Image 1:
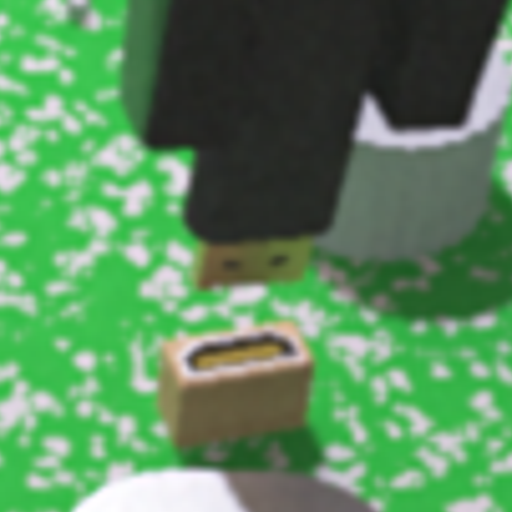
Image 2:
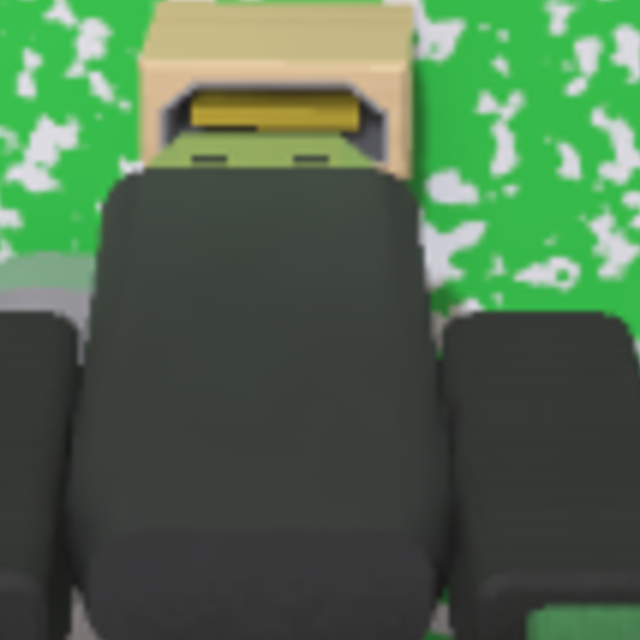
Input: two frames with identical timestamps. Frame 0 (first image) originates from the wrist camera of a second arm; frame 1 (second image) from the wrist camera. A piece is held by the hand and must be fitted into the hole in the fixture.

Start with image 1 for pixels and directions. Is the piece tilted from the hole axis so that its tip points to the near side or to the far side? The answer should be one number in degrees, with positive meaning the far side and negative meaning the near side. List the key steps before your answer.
If it were straight, the piece would be seen about 46° from end-on
It's seen about 49° from end-on
Its tail end leans 49 - 46 = 3° to the far side, so its tip points to the near side
Answer: -3

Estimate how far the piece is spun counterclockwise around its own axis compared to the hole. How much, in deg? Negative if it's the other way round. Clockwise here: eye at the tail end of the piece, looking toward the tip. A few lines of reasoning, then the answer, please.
Across its tip, its midline runs from [190, 280] to [296, 270]
Matched to the hole, that would run from [190, 281] to [296, 270]
So it's rolled about 1° clockwise
Answer: -1

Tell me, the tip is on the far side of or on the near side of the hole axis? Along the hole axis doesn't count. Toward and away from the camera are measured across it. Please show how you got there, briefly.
Image 1: tip at [243, 275], hole at [238, 351]
Image 2: tip at [260, 167], hole at [273, 122]
Let g be the gap along the axis, d the offset away from image 1's camera, and s the offset to the right in image 1
s ≈ -0.6 mm
In image 1 it looks 9.5 mm out along the axis: 0.7 g + 0.71 d = 9.5
In image 2 it looks 2.9 mm out along the axis: 0.38 g - 0.9 d + 0.19 s = 2.9
Solving: g = 11.9 mm, d = 1.7 mm
Answer: far side

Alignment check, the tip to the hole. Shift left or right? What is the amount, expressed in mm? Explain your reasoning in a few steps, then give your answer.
Tip at [243, 275], hole at [238, 351]
Gap along the axis ≈ 11.8 mm
Pushed straight in, it lands at [235, 341]
Its miss has a component of 4.5 px left
Scale that way ≈ 7.86 px/mm
Offset = 4.5 / 7.86 = 0.6 mm
Answer: right, 0.6 mm

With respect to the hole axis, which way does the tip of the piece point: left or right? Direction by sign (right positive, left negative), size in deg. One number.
-4

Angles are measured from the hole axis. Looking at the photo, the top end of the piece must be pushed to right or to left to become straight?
left
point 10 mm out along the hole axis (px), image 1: [245, 296]
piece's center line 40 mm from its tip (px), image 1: [305, 16]
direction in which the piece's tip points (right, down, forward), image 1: [-0.09, 0.70, 0.71]
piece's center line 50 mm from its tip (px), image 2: [260, 590]
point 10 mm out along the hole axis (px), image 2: [261, 181]
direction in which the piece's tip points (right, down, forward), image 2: [0.00, -0.30, 0.96]
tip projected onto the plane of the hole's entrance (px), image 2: [275, 97]
